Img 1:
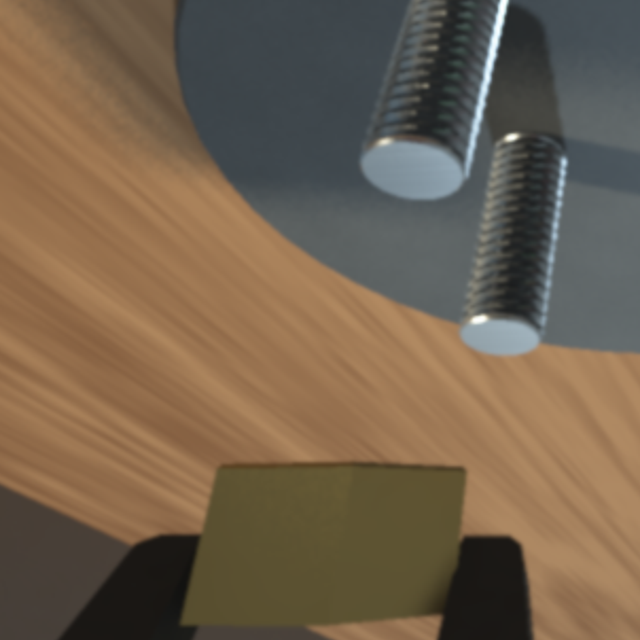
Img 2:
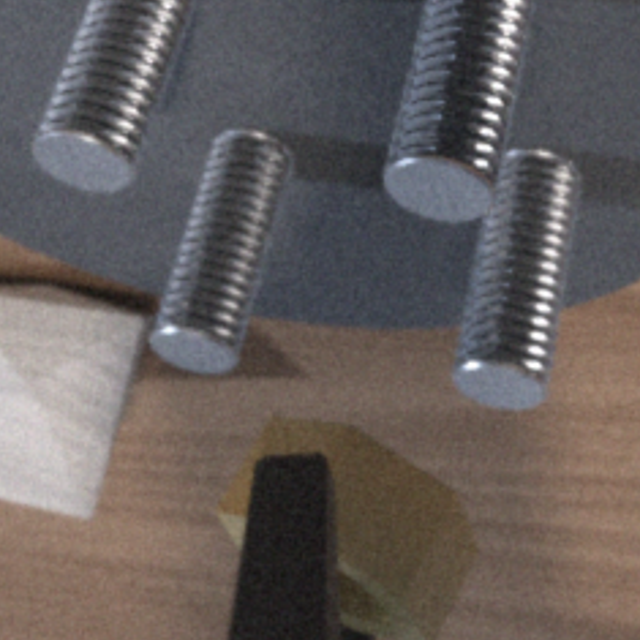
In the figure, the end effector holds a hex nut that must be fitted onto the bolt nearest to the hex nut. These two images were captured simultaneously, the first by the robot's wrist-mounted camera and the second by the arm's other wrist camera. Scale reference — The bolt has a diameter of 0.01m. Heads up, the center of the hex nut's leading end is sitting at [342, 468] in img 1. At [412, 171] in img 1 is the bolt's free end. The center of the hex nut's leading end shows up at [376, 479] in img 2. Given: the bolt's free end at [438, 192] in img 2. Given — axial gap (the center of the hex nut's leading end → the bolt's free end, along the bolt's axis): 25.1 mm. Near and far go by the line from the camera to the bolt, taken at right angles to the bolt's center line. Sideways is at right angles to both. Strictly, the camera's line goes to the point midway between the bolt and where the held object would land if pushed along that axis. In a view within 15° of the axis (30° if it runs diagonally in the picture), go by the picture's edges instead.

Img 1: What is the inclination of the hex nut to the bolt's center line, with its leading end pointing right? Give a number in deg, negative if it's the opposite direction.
-6
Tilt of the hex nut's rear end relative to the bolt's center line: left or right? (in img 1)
right
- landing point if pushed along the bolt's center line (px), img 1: [421, 171]
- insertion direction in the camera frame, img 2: [0.23, -0.76, 0.60]
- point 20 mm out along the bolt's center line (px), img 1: [351, 394]
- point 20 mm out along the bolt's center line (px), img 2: [389, 411]
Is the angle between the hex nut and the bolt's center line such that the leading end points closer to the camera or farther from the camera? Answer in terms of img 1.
closer
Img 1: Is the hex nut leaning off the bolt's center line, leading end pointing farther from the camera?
no
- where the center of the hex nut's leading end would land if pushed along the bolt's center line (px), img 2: [439, 197]
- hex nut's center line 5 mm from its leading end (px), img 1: [328, 551]
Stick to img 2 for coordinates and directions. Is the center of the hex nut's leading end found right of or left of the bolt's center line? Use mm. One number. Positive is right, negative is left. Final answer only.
0
